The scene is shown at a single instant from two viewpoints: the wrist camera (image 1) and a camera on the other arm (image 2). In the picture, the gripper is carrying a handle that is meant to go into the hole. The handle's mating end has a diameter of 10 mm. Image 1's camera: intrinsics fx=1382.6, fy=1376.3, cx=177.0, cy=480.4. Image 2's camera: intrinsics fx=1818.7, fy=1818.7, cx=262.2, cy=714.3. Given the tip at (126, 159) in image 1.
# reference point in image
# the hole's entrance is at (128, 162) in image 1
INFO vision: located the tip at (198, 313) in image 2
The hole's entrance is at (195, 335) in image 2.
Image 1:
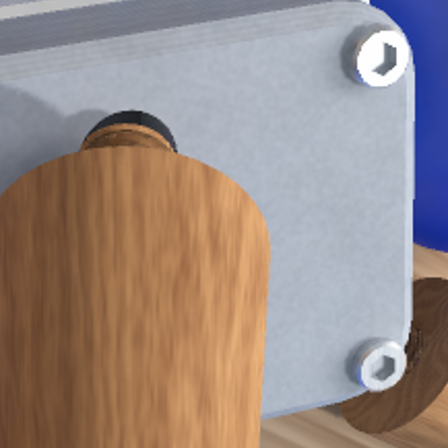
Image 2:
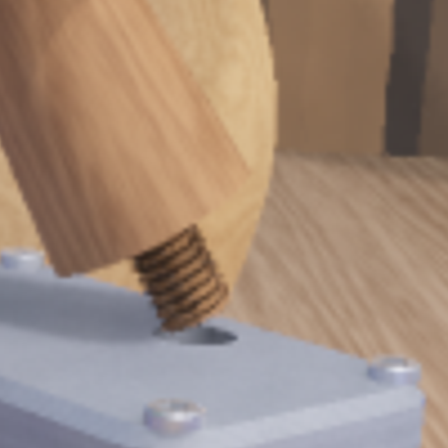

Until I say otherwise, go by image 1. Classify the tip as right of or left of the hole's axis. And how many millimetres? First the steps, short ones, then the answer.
Tip at (126, 159), hole at (128, 162)
Gap along the axis ≈ 2.4 mm
Pushed straight in, it lands at (119, 152)
Its miss has a component of 8.5 px left
Scale that way ≈ 9.62 px/mm
Offset = 8.5 / 9.62 = 0.9 mm
Answer: left, 0.9 mm
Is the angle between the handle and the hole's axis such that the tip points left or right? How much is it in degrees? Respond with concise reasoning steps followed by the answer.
Tip at (126, 159)
30 mm back along its center line: (126, 399)
If it were straight, that would be at (229, 268)
The difference has a component of 89.6 px left
At about 11.46 px/mm, that's 89.6 / 11.46 = 7.8 mm
Its back end leans asin(7.8 / 30) = 15° that way, so its tip points right
Answer: right, 15°
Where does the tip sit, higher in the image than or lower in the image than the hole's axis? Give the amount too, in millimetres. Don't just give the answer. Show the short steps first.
Tip at (126, 159), hole at (128, 162)
Gap along the axis ≈ 2.4 mm
Pushed straight in, it lands at (119, 152)
Its miss has a component of 10.5 px up in the image
Scale that way ≈ 9.71 px/mm
Offset = 10.5 / 9.71 = 1.1 mm
Answer: higher, 1.1 mm
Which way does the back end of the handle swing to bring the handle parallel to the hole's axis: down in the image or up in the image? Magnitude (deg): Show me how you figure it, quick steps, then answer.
Tip at (126, 159)
30 mm back along its center line: (126, 399)
If it were straight, that would be at (229, 268)
The difference has a component of 137.6 px down in the image
At about 10.84 px/mm, that's 137.6 / 10.84 = 12.7 mm
Its back end leans asin(12.7 / 30) = 25° that way, so its tip points up in the image
Answer: up, 25°
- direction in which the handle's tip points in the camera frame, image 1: [-0.02, -0.83, 0.56]
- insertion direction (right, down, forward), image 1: [-0.31, -0.49, 0.82]
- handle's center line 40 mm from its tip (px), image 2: (43, 8)
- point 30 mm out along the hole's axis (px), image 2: (208, 83)
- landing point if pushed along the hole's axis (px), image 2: (197, 332)
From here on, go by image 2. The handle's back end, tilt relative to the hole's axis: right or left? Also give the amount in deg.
left, 29°
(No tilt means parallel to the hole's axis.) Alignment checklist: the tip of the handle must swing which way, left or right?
left
